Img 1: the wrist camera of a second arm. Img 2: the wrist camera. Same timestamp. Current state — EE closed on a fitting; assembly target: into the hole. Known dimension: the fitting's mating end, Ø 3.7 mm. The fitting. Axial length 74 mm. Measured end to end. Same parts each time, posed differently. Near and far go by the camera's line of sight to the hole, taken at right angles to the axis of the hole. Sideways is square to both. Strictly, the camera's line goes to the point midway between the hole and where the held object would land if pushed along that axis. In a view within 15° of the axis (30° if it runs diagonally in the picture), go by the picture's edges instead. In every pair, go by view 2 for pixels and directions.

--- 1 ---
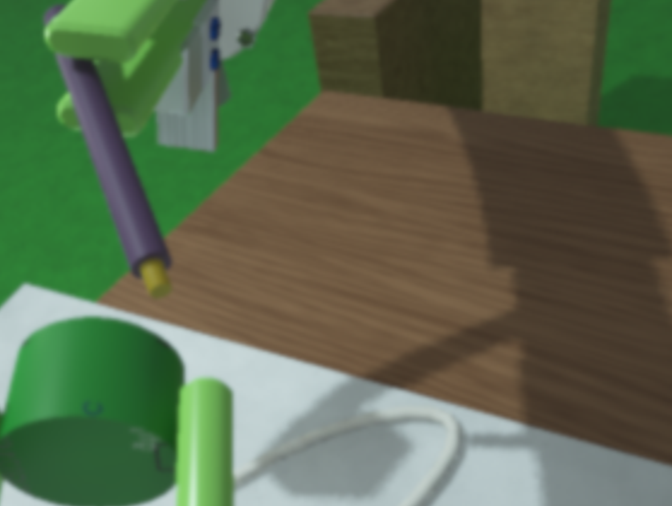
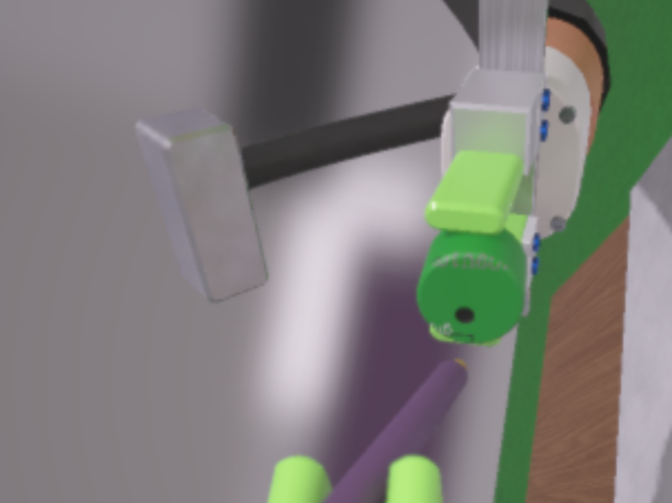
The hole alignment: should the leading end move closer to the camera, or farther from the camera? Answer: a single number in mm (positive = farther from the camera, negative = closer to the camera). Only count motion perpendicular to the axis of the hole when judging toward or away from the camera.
-4

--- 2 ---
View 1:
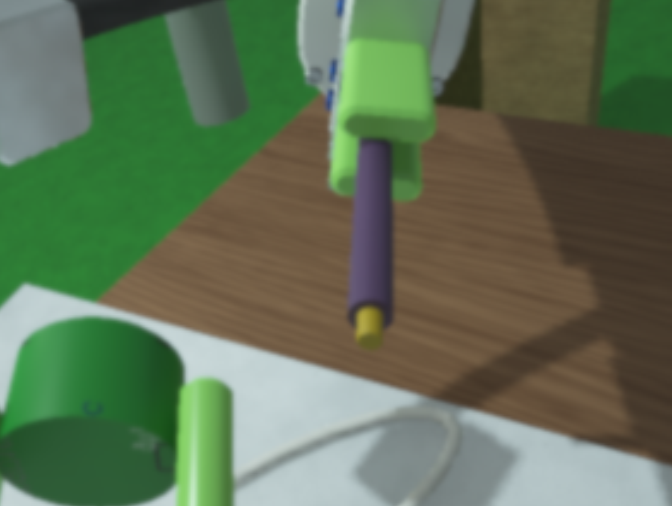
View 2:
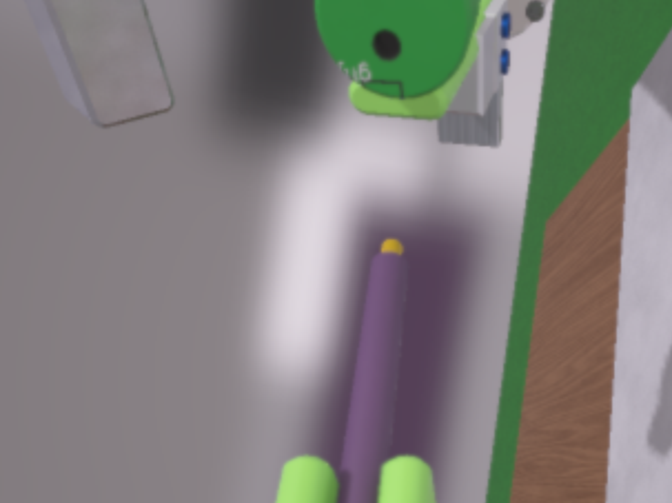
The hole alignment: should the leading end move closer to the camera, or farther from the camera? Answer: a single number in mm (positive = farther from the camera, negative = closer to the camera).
-32

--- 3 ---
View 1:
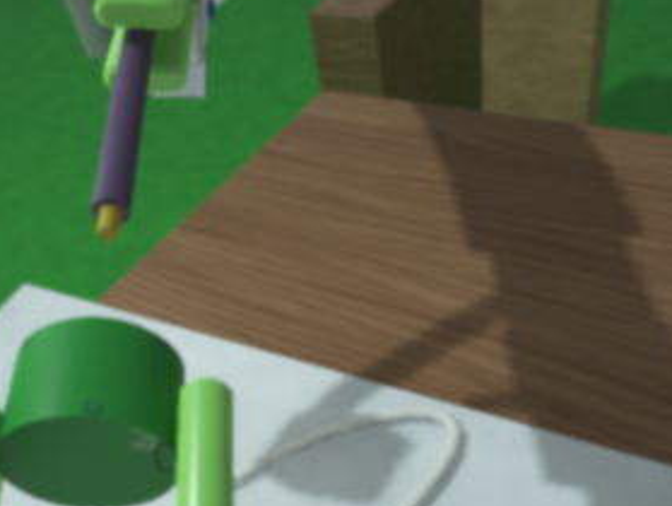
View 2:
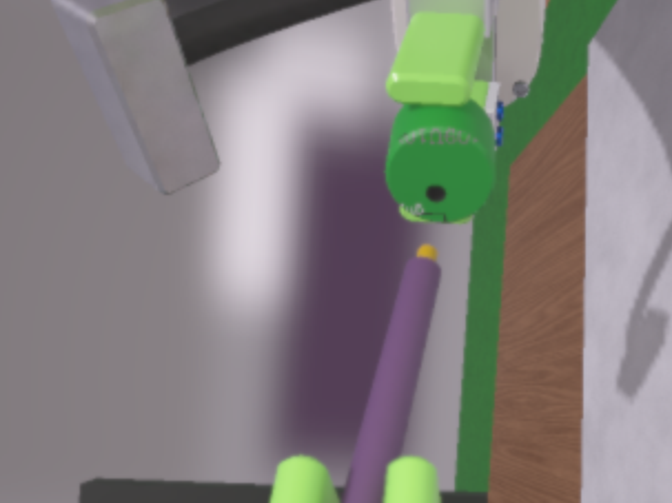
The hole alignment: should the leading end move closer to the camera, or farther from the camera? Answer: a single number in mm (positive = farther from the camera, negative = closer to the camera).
6

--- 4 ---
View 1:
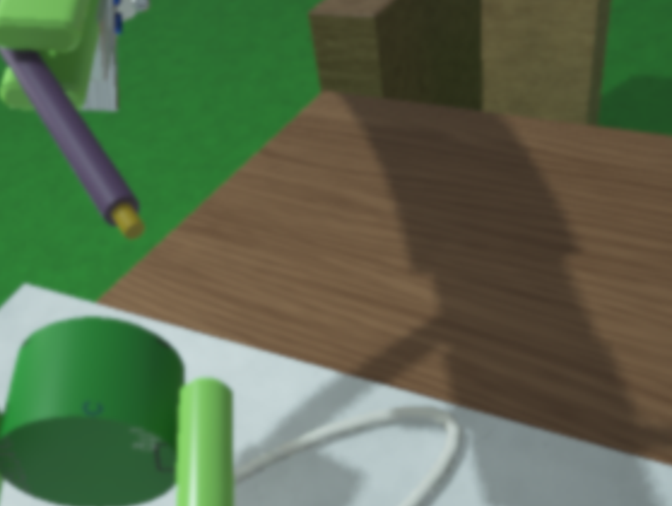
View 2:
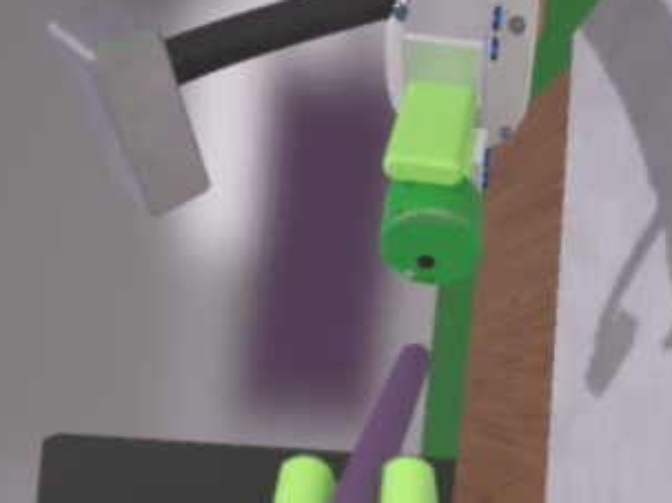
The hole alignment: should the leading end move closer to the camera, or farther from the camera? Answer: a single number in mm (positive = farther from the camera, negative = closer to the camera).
1

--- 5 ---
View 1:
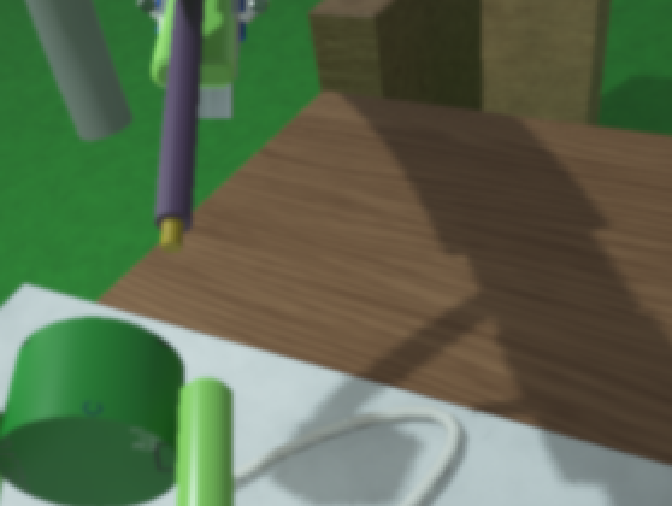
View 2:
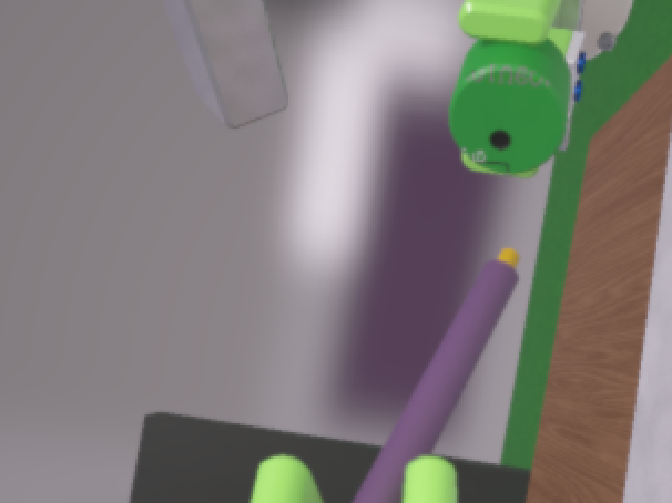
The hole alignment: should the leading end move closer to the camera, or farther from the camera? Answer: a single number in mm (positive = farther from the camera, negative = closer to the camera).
-4

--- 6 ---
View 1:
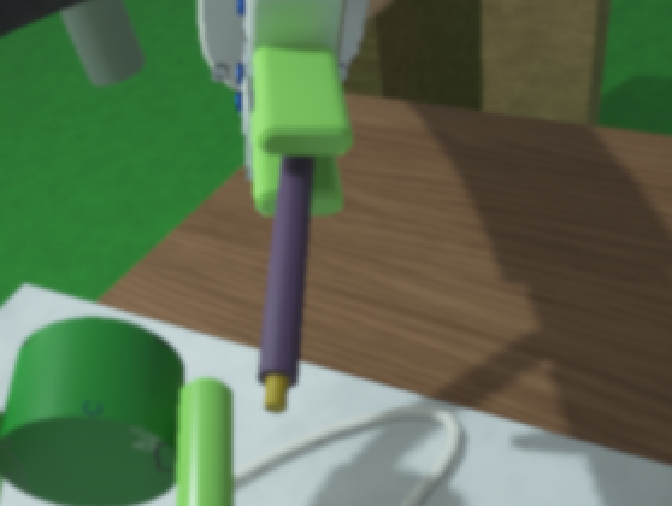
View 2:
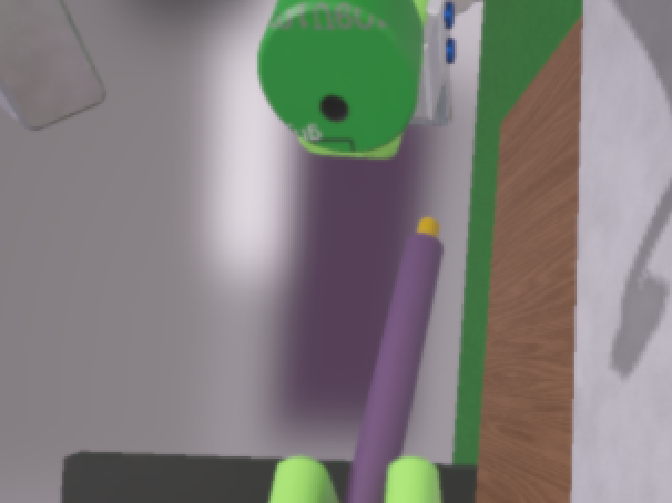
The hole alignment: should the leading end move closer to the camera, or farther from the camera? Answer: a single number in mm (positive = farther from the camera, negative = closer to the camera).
-18
